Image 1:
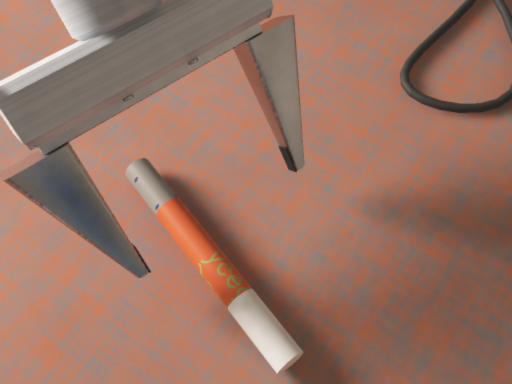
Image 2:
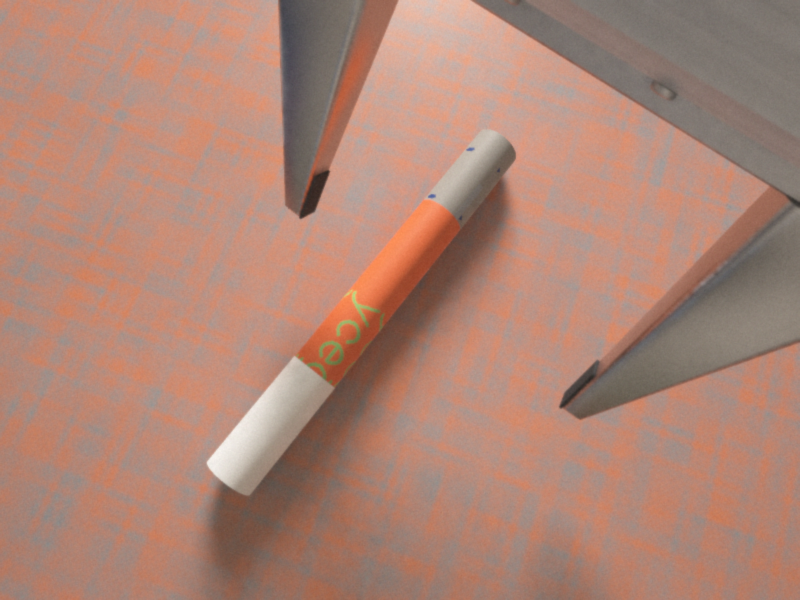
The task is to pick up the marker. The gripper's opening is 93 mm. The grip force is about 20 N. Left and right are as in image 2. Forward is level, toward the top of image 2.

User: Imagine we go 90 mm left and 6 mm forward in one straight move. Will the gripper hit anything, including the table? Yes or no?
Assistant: No
